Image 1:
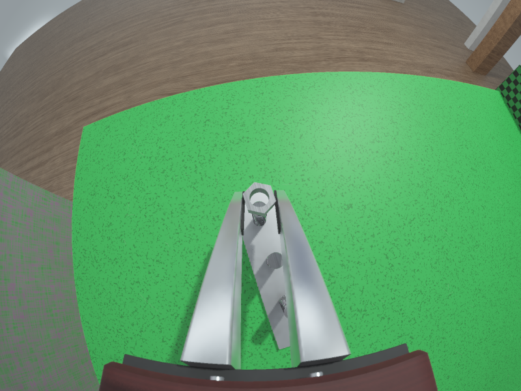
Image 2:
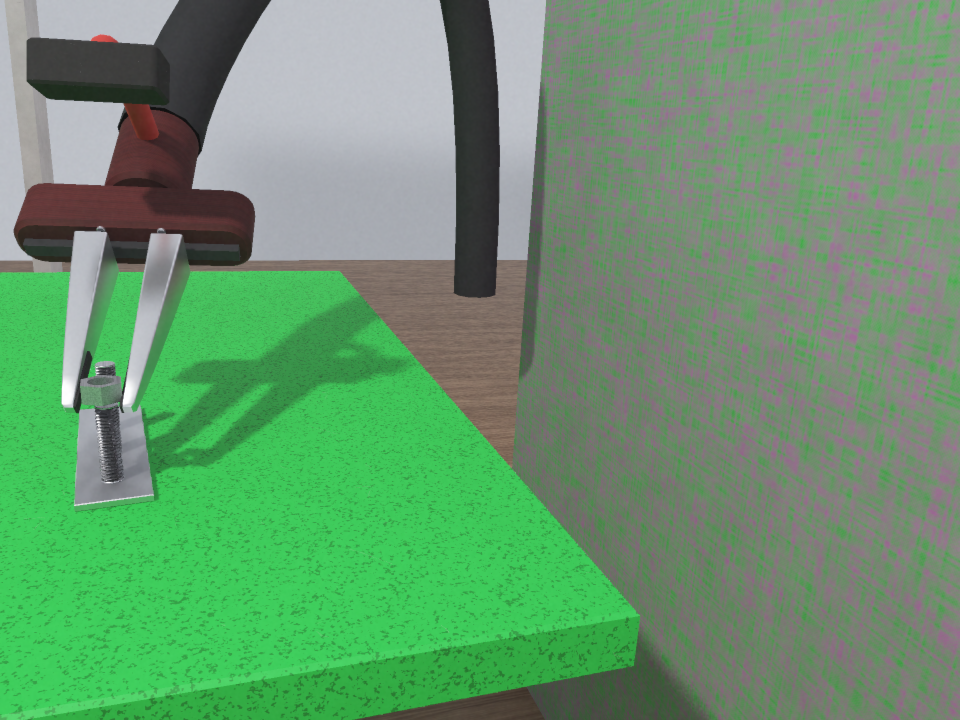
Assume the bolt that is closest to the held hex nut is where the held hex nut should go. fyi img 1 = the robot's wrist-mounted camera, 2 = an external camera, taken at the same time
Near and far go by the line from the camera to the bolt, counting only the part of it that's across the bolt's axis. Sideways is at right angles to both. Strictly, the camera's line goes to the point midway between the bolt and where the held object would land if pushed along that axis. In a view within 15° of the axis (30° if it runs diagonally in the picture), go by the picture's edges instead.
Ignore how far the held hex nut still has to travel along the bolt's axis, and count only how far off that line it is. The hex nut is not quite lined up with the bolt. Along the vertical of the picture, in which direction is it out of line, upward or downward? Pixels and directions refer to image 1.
Upward
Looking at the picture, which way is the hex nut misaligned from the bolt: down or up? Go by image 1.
Up
